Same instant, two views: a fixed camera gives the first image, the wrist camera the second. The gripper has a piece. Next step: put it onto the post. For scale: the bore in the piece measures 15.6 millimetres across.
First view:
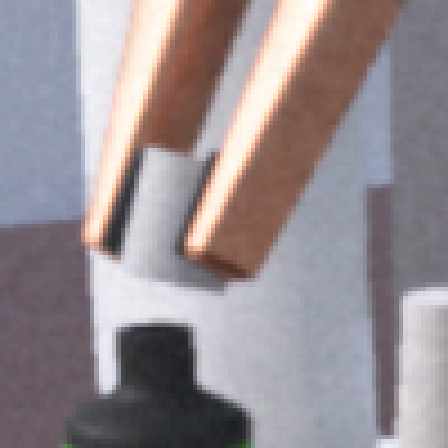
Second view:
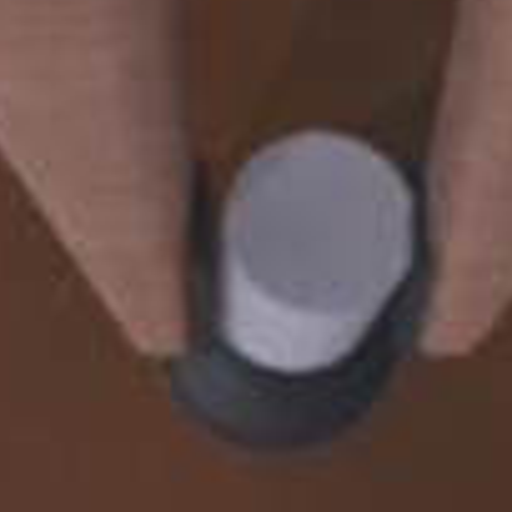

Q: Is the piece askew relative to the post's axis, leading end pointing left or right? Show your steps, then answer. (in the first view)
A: Leading end at [172, 282]
20 mm back along its center line: [198, 168]
If it were straight, that would be at [168, 166]
The difference has a component of 30.8 px right
At about 5.92 px/mm, that's 30.8 / 5.92 = 5.2 mm
Its back end leans asin(5.2 / 20) = 15° that way, so its leading end points left
So: left
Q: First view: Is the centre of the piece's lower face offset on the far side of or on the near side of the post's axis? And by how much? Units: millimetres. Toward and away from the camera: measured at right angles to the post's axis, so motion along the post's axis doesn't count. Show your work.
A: Leading end at [172, 282], post at [154, 328]
Gap along the axis ≈ 7.2 mm
Pushed straight on, it lands at [173, 324]
Its miss has a component of 3.4 px to the far side
Scale that way ≈ 1.09 px/mm
Offset = 3.4 / 1.09 = 3.1 mm
So: far side, 3.1 mm
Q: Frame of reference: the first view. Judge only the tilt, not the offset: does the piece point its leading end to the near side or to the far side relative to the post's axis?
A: near side
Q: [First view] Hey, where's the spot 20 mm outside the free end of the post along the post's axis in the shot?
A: [150, 211]
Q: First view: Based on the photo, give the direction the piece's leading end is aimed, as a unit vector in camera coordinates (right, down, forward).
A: [-0.23, 0.97, 0.07]
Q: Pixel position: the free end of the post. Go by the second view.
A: [291, 328]
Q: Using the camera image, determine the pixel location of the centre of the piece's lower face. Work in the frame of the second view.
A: [292, 289]
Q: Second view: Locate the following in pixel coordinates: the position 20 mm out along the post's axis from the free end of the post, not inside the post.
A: [310, 331]
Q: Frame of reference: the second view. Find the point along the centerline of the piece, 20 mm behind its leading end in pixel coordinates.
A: [319, 227]
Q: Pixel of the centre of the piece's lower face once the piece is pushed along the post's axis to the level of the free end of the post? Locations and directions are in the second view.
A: [286, 289]
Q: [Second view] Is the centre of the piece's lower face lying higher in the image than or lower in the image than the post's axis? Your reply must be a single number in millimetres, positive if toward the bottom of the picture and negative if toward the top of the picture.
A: -4.5
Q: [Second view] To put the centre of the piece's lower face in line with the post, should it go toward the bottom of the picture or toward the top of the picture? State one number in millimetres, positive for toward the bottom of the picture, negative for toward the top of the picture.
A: 4.5
